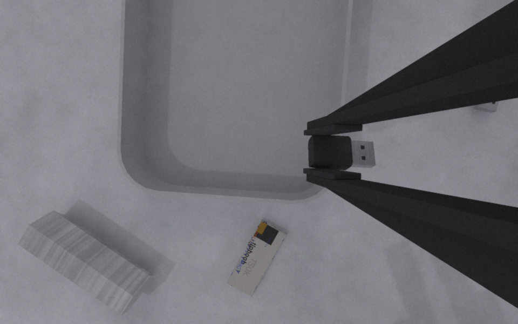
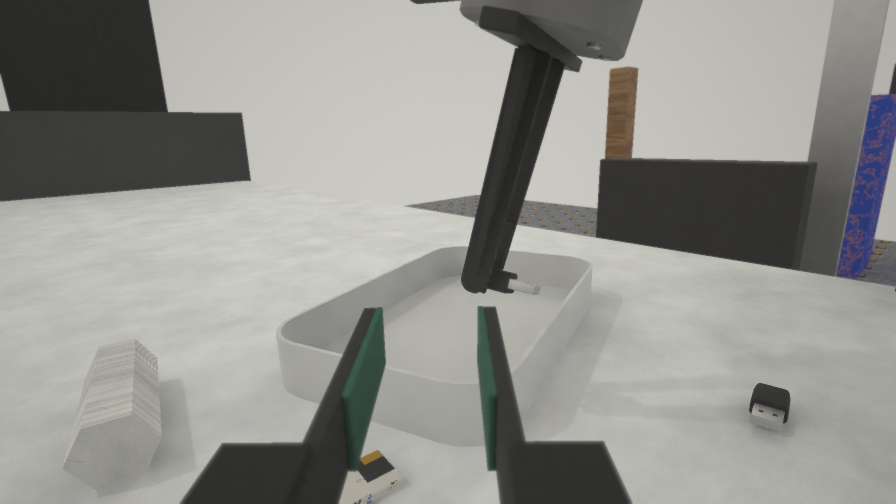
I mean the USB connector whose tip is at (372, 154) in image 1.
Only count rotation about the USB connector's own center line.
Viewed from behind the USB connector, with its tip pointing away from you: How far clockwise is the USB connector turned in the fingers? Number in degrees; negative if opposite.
-19
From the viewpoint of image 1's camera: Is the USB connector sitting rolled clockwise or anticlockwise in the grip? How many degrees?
anticlockwise, 19°
